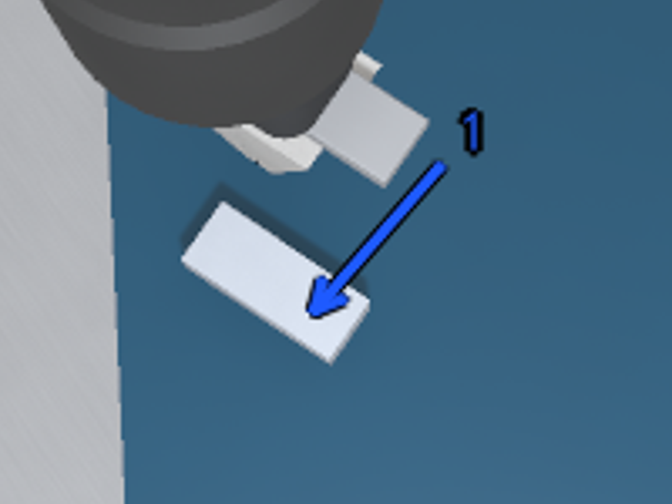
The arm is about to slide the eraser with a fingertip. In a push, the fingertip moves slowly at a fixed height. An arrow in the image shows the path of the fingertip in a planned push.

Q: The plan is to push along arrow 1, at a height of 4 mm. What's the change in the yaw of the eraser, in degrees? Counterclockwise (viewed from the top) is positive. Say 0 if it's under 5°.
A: -28
